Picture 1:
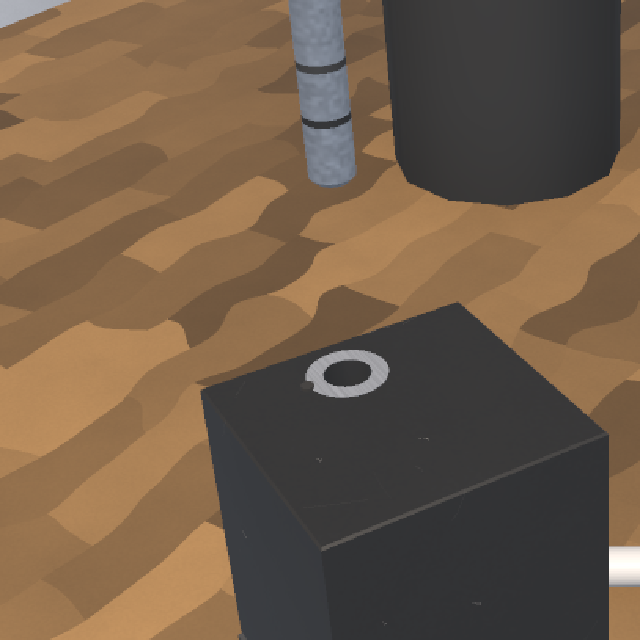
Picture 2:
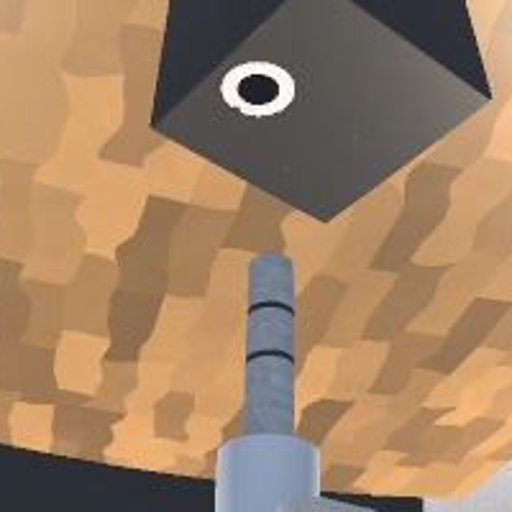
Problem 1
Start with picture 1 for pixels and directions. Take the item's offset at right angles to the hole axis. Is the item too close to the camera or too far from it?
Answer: Too close

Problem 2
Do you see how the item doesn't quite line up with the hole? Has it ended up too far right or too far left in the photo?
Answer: It's ended up too far right.
